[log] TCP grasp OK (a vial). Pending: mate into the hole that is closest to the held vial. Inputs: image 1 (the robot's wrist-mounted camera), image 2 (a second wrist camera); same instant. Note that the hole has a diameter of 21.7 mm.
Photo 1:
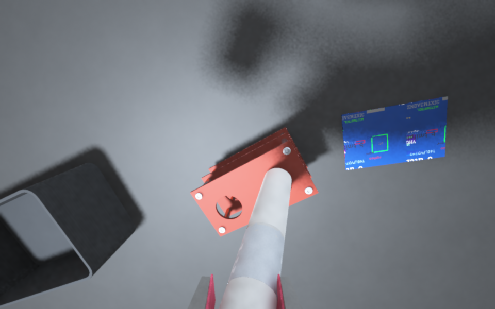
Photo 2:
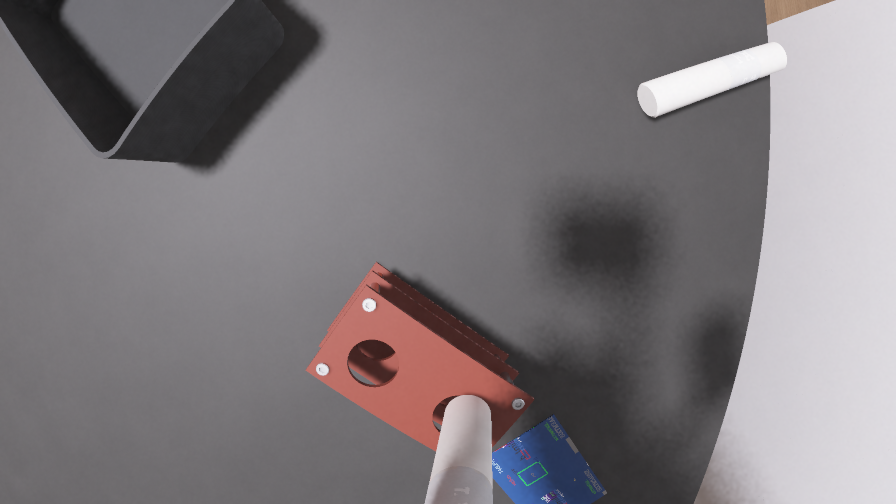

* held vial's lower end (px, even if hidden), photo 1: (277, 179)
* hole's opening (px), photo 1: (277, 184)
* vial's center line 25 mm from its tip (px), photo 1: (273, 199)
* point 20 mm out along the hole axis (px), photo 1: (278, 197)
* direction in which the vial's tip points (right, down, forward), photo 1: [0.24, -0.40, 0.88]
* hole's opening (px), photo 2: (457, 417)
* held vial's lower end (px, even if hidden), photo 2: (467, 414)
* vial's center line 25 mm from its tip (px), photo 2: (465, 442)
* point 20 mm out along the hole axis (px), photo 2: (462, 441)
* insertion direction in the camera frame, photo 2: [-0.08, -0.15, 0.99]
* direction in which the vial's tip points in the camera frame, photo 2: [0.08, -0.07, 0.99]
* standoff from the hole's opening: 1.8 mm
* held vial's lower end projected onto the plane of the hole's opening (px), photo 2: (467, 412)
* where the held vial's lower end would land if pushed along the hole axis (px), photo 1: (277, 178)
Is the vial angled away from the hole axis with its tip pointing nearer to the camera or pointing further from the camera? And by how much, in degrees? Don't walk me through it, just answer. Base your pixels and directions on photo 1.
nearer, 6°
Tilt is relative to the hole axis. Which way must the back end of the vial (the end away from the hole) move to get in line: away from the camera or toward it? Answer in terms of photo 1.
Toward it
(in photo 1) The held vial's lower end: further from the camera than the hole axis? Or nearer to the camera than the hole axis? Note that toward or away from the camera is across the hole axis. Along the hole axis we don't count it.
nearer
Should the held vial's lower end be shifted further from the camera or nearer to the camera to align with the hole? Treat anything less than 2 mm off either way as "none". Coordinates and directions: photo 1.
further
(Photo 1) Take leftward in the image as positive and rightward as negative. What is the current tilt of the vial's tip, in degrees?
-8°
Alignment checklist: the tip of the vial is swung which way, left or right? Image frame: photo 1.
right
